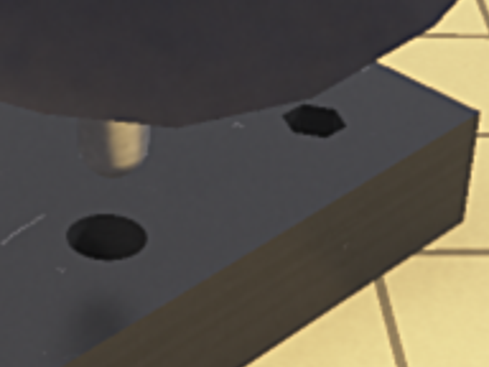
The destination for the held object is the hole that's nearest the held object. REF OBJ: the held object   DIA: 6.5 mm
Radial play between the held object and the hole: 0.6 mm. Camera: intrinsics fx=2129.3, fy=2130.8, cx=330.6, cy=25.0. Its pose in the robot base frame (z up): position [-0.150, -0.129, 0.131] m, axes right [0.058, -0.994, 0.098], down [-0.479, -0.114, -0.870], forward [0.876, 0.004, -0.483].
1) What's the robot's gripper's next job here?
Swing the held object's top 3 deg right and 5 deg to the far side, pivoting on its tip. Then slide it straight in.

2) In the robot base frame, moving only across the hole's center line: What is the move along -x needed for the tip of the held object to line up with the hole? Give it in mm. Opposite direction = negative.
-0.1

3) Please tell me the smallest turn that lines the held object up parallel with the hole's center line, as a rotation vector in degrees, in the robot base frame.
[2, 6, 0]

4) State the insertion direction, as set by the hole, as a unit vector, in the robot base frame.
[0.00, 0.00, -1.00]

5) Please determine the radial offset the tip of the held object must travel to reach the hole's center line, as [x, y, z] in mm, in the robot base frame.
[0.1, 0.3, 0.0]

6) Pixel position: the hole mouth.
(106, 237)

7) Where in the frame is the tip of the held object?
(113, 169)

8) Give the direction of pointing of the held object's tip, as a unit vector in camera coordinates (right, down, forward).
[-0.05, 0.82, 0.57]

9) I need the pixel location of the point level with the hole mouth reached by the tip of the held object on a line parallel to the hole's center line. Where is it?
(109, 238)
